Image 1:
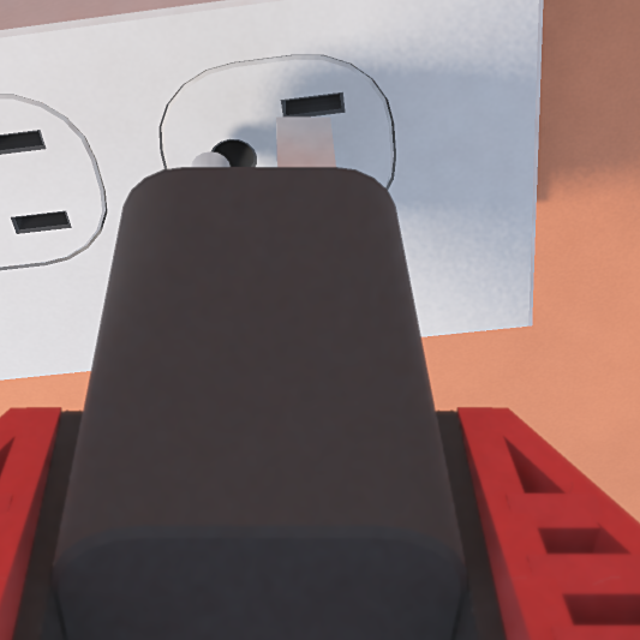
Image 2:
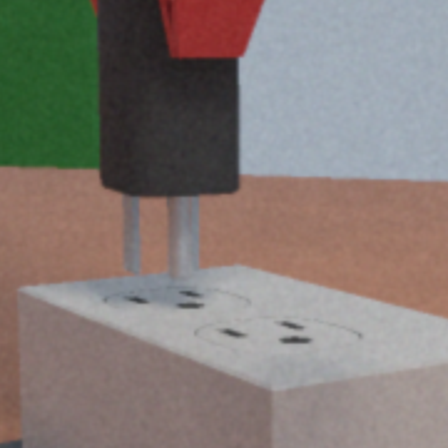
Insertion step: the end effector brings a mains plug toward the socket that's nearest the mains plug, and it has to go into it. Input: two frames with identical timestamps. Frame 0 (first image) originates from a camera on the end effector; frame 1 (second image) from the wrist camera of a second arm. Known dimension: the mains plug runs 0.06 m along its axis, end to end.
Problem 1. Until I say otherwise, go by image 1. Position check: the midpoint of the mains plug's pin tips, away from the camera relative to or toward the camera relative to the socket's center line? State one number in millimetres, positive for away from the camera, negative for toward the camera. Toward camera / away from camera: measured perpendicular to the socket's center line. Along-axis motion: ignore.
-2
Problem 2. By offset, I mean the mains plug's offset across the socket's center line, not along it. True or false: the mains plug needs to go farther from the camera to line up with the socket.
True
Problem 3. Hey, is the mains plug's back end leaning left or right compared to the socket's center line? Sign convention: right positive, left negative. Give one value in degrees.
0
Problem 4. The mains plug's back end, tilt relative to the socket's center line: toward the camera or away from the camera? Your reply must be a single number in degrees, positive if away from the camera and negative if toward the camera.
0
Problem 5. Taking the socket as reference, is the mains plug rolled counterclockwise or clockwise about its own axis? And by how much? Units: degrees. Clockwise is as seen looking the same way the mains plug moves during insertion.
clockwise, 8 deg
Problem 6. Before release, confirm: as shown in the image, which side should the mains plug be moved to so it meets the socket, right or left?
Right
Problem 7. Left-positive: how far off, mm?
2 mm
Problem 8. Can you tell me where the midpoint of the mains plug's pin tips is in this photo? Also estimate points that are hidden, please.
(259,166)
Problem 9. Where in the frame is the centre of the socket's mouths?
(278,154)
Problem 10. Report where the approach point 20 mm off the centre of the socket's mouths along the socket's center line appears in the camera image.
(281,251)
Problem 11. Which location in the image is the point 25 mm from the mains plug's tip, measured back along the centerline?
(259,303)
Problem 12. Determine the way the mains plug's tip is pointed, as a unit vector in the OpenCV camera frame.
[0.00, -0.59, 0.81]
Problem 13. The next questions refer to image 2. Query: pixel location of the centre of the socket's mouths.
(176,301)
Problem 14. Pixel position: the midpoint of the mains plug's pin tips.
(170,274)
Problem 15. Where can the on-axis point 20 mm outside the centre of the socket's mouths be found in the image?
(175,204)
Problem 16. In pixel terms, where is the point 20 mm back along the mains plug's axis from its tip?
(168,175)
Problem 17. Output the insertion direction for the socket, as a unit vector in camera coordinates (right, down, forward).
[0.01, 0.99, 0.14]
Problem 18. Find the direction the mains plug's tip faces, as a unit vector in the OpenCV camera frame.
[0.01, 0.99, 0.14]
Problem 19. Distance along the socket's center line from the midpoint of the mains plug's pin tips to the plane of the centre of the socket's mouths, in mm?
6 mm
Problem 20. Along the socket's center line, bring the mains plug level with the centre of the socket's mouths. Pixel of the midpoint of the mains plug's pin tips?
(170,304)
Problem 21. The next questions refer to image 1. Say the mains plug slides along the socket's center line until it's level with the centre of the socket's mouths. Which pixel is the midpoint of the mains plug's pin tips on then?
(259,139)
